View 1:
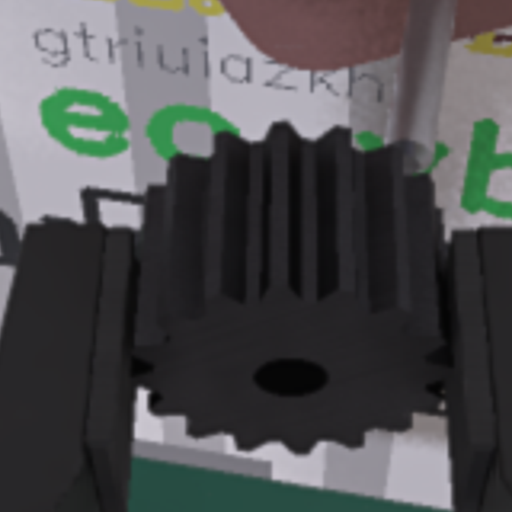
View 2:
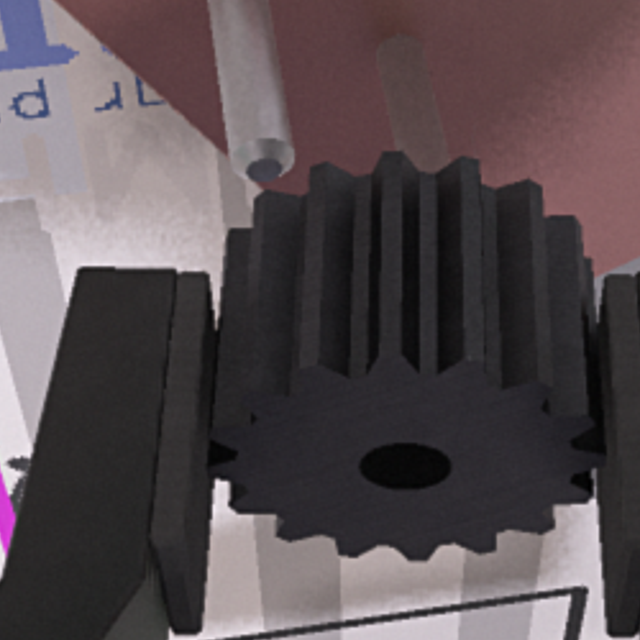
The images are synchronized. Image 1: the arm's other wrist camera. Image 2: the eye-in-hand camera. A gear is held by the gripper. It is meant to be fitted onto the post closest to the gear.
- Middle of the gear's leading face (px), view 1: [292, 218]
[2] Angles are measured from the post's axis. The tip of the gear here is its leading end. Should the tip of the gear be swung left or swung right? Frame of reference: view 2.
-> It should be swung left.
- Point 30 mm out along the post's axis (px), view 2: [312, 482]
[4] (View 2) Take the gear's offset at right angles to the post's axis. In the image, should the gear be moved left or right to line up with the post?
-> Left
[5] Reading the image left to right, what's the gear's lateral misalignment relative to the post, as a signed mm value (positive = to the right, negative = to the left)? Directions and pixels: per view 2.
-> +9.9 mm
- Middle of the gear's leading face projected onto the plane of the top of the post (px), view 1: [310, 138]
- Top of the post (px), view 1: [406, 164]
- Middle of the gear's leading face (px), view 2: [406, 270]
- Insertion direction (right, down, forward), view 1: [0.18, -0.77, 0.61]
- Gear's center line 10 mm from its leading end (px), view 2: [406, 374]
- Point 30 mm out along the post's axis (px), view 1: [364, 417]
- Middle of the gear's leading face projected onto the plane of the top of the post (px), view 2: [386, 171]
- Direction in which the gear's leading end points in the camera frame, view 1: [0.00, -0.78, 0.63]
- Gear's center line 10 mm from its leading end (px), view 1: [291, 303]
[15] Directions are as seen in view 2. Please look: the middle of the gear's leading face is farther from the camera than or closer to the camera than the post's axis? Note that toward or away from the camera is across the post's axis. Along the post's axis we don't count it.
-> Farther
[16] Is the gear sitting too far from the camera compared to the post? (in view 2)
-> Yes
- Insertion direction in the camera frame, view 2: [-0.17, -0.76, 0.62]
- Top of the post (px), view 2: [264, 170]
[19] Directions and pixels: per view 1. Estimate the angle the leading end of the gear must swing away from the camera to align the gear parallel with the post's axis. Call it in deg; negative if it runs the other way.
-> -1
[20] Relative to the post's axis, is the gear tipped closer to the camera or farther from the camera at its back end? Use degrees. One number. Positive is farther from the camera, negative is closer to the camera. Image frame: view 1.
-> -1
